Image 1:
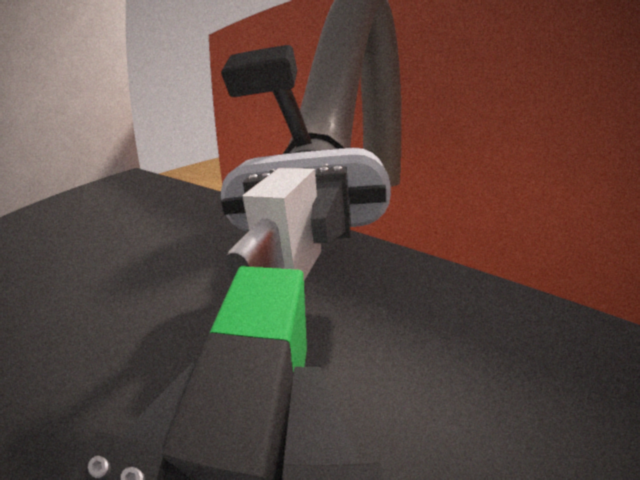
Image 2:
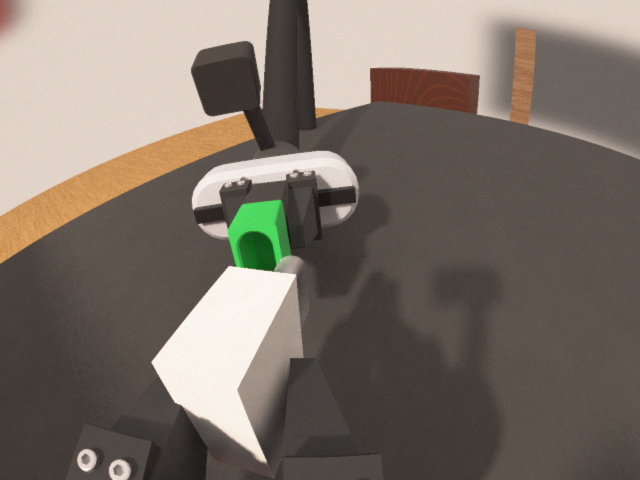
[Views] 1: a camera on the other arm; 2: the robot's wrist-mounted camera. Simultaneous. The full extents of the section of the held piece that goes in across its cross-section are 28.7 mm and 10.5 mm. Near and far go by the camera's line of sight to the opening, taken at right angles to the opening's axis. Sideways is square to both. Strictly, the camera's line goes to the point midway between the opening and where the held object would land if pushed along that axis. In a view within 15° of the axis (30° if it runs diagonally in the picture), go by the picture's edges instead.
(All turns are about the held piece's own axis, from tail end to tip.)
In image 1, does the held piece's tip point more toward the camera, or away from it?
toward
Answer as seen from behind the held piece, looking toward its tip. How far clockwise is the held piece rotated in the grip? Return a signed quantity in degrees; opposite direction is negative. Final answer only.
-2
